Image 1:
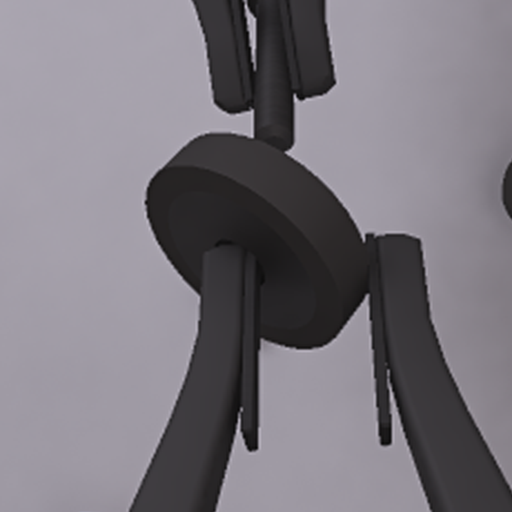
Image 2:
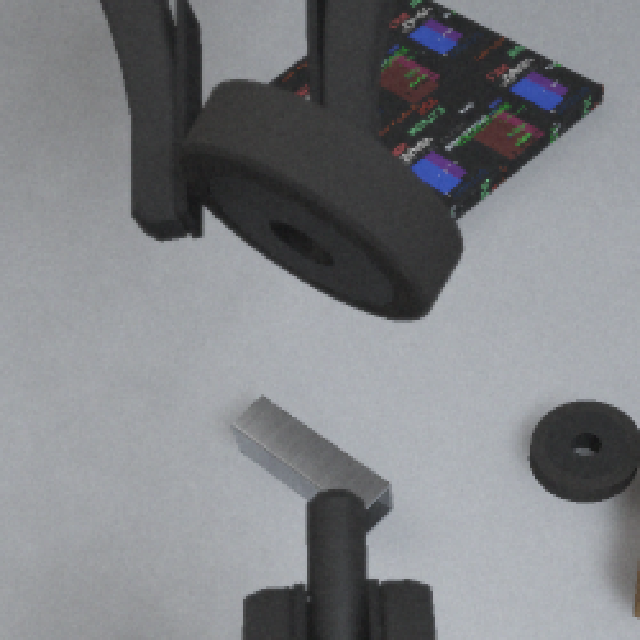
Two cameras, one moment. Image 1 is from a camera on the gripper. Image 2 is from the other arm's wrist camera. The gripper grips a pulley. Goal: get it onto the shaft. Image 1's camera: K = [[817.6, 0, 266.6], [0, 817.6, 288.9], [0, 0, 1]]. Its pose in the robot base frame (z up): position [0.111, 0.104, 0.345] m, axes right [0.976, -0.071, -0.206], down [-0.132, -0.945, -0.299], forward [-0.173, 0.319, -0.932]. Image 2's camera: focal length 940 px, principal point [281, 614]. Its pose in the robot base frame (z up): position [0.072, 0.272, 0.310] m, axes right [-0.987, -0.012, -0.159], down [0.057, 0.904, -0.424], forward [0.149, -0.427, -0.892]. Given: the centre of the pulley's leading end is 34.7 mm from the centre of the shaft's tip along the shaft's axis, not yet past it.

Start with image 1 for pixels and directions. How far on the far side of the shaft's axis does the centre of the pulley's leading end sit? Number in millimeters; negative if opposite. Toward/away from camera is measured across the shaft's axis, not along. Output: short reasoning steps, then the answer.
Image 1: leading end at [272, 227], shaft at [274, 145]
Image 2: leading end at [301, 244], shaft at [335, 493]
Let g be the gap along the axis, d the offset away from image 1's camera, and s the offset to the right in image 1
s ≈ -0.3 mm
In image 1 it looks 14.8 mm out along the axis: 0.71 g + 0.71 d = 14.8
In image 2 it looks 37.0 mm out along the axis: 0.96 g - 0.25 d - 0.08 s = 37.0
Solving: g = 34.9 mm, d = -14.0 mm
Answer: -14.0
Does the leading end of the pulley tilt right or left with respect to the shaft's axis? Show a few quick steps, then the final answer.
Leading end at [272, 227]
10 mm back along its center line: [240, 262]
If it were straight, that would be at [271, 270]
The difference has a component of 31.7 px left
At about 5.63 px/mm, that's 31.7 / 5.63 = 5.6 mm
Its rear end leans asin(5.6 / 10) = 34° that way, so its leading end points right
Answer: right
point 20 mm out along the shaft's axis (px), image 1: [273, 214]
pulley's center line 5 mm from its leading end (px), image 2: [318, 213]
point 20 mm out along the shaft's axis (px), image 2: [331, 372]
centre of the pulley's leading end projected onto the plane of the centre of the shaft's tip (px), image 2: [307, 470]
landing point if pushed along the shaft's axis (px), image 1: [272, 98]
